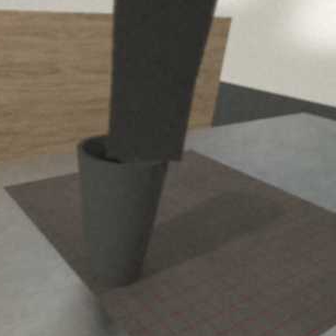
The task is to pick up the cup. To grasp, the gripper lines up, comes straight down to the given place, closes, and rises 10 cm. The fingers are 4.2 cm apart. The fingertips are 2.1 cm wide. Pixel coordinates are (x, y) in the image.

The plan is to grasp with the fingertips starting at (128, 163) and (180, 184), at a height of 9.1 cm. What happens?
It's held firmly, and lifts cleanly.
